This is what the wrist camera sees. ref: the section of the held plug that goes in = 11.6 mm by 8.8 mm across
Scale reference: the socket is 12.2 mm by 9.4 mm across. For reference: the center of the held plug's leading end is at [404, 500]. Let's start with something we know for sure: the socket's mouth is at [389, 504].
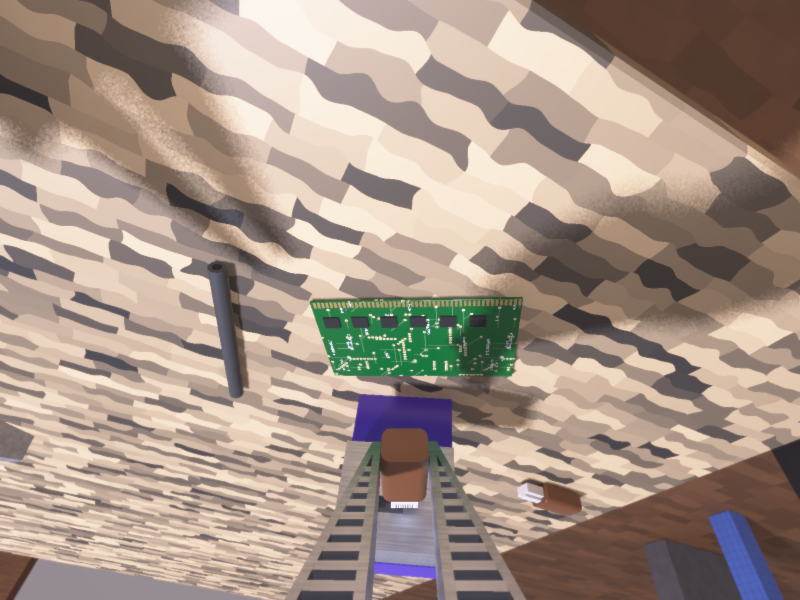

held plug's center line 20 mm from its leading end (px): [404, 479]
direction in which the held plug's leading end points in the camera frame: [0.00, 0.74, 0.67]
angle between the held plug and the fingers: 63.9°
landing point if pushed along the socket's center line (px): [404, 504]
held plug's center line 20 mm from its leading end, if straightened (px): [404, 481]

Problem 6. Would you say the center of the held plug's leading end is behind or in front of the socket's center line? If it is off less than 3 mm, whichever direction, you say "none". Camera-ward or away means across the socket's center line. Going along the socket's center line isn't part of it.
none

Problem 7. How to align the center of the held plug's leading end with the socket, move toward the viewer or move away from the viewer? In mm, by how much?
1 mm away

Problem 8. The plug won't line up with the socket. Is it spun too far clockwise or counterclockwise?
It's spun 4.0° too far counterclockwise.

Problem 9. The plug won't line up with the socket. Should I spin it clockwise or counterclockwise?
Spin it 4.0° clockwise.

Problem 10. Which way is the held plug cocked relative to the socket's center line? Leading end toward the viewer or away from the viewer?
toward

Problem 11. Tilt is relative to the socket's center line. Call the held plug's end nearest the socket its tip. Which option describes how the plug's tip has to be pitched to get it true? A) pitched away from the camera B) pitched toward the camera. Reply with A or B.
A
